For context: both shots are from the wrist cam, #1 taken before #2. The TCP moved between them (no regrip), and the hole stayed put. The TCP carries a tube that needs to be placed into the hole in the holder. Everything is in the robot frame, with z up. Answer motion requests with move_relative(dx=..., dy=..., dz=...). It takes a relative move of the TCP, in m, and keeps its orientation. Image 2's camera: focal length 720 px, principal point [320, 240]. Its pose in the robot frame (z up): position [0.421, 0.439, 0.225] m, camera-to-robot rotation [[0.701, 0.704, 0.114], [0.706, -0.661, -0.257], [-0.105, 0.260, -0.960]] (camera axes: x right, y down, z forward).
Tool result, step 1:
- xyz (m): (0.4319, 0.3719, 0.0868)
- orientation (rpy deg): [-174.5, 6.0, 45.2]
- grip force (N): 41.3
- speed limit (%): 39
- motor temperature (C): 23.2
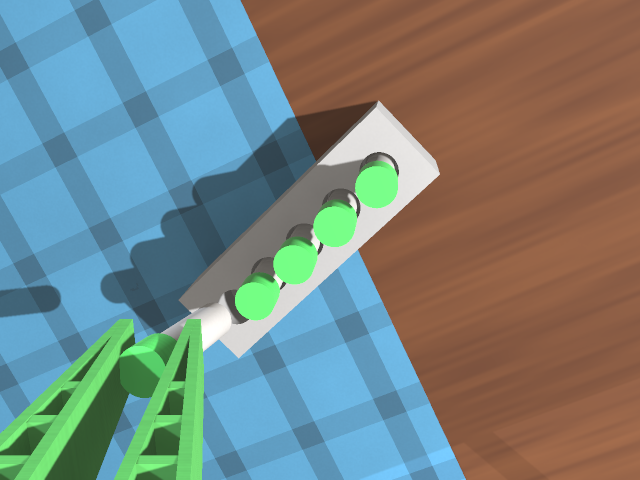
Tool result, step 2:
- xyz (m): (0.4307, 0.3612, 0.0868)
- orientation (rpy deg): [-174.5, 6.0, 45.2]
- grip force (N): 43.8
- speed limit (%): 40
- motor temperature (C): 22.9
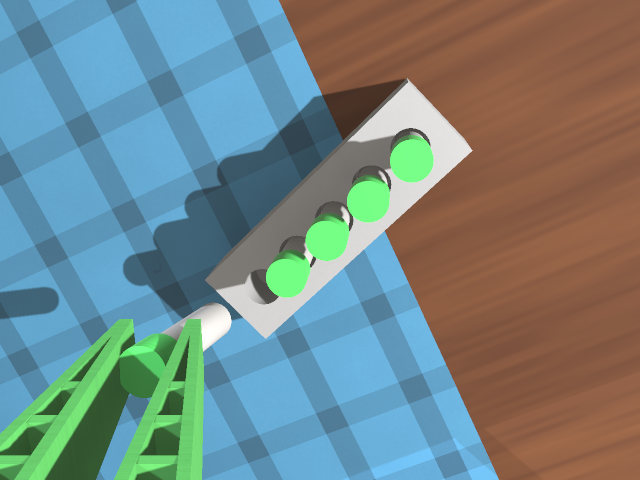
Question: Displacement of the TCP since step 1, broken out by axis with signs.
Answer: (-0.0012, -0.0107, 0.0000)
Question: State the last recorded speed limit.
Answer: 40%
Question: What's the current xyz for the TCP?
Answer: (0.4307, 0.3612, 0.0868)
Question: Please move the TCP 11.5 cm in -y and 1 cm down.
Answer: move_relative(dx=0.0000, dy=-0.1150, dz=-0.0100)
